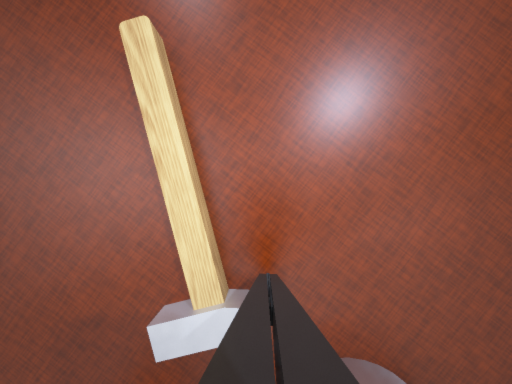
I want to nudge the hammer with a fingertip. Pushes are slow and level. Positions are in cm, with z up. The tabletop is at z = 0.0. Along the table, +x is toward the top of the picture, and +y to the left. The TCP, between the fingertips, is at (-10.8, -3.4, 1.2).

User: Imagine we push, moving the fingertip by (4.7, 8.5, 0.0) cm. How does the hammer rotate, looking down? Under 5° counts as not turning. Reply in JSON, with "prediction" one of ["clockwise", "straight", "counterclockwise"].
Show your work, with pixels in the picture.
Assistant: The push goes from (267, 279) to (156, 217).
In the picture, it goes mostly left.
The center of mass is at (206, 299).
The push's line passes above the center of mass.
Pushing left, above the center of mass, turns it counterclockwise.
Answer: {"prediction": "counterclockwise"}

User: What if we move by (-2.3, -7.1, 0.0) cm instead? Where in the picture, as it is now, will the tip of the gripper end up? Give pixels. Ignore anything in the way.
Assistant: (363, 312)

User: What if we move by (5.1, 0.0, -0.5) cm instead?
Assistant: (267, 211)
